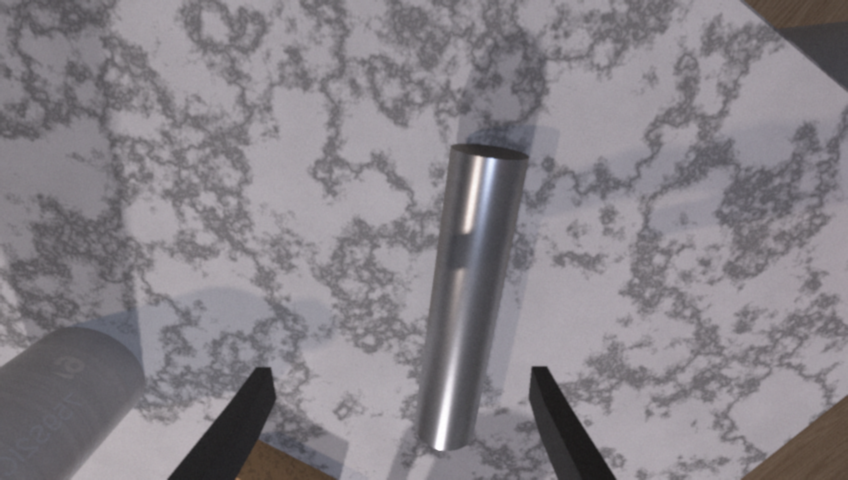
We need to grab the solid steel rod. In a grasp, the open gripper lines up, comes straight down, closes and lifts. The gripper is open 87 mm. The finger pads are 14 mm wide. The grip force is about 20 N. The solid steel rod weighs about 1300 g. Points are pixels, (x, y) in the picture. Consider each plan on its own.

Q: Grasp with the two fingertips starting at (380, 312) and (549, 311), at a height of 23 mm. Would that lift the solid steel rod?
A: No

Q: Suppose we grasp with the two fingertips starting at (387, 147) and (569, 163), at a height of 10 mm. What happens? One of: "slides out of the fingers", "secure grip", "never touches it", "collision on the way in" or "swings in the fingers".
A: swings in the fingers

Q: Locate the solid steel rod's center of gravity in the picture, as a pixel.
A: (463, 307)
